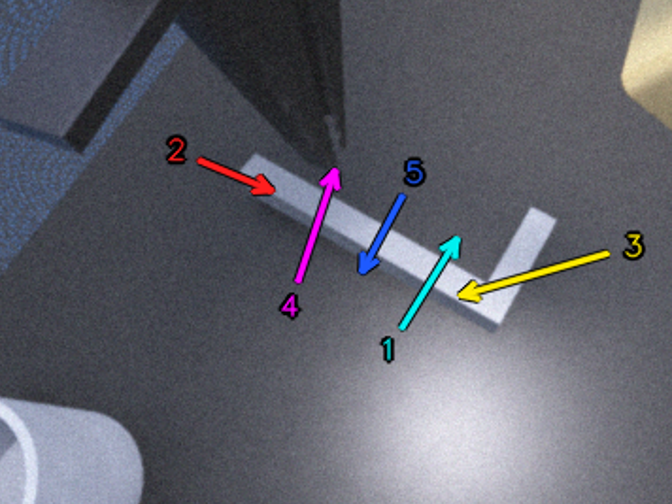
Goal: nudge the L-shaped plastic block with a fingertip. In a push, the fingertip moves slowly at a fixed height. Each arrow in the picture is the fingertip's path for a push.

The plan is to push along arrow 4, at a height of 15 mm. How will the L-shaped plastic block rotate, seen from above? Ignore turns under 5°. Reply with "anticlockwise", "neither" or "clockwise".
clockwise
